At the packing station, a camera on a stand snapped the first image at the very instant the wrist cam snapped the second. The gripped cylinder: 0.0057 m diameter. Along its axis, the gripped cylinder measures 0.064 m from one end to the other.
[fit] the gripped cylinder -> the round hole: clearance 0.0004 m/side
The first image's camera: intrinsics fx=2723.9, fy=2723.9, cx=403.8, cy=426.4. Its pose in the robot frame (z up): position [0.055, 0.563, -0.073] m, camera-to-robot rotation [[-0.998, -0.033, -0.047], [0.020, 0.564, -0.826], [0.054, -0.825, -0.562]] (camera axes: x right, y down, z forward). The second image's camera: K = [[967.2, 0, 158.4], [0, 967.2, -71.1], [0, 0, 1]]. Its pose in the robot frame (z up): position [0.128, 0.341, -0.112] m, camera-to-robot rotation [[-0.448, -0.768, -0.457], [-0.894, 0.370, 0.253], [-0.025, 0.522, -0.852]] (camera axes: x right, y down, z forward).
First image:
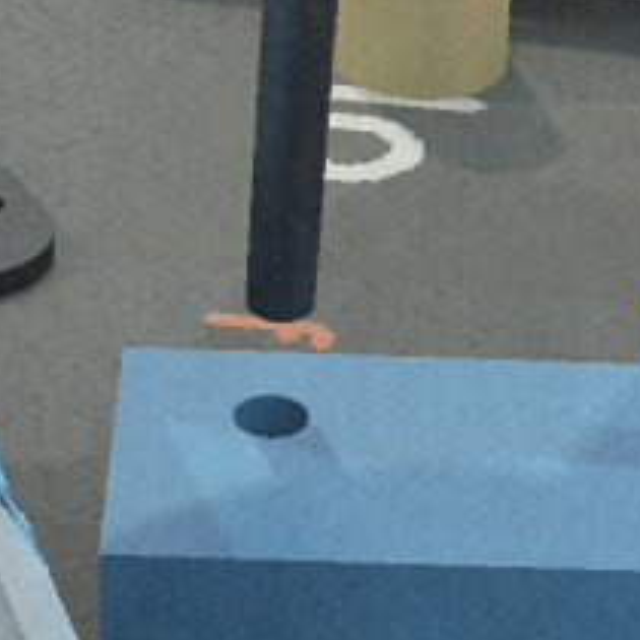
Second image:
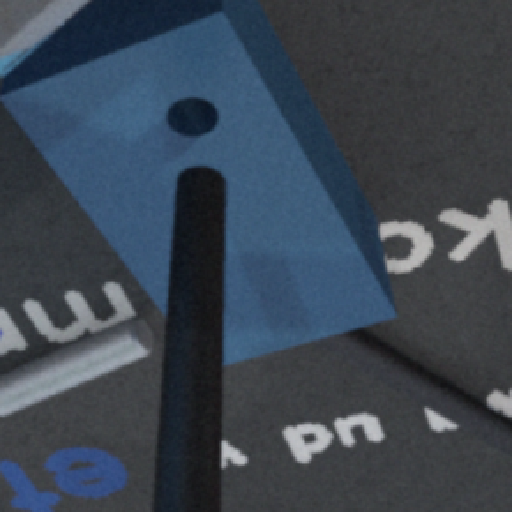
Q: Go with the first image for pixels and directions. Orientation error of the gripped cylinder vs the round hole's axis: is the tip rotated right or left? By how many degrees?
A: left, 2 deg
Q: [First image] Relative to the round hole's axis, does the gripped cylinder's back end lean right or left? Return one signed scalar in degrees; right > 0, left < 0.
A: 2
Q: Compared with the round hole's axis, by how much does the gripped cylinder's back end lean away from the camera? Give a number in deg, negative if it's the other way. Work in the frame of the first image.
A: -4
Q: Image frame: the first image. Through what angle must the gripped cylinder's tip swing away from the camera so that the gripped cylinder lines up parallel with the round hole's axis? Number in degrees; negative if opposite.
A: -4
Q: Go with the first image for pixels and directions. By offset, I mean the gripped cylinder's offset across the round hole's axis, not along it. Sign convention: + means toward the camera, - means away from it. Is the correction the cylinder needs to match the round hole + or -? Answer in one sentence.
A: The correction is +.
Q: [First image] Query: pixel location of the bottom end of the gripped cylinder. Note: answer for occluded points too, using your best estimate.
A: (279, 305)
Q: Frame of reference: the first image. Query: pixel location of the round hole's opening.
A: (271, 416)
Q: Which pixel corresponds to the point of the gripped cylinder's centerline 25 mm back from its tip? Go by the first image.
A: (298, 35)
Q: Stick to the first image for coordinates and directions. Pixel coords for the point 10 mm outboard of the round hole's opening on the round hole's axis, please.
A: (274, 313)
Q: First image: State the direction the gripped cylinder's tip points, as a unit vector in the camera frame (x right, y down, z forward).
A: [-0.08, 0.79, 0.61]
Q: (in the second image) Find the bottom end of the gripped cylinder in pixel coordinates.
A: (201, 181)
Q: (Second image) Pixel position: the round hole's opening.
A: (192, 117)
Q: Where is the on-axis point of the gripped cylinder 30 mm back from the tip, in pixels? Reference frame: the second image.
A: (189, 453)
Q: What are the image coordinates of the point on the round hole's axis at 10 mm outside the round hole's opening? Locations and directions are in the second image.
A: (193, 178)
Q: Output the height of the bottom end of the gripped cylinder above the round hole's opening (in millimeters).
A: 10 mm
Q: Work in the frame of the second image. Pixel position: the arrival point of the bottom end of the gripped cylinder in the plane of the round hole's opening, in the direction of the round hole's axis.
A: (200, 117)
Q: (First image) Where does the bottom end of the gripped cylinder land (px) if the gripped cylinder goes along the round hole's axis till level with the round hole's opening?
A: (276, 411)
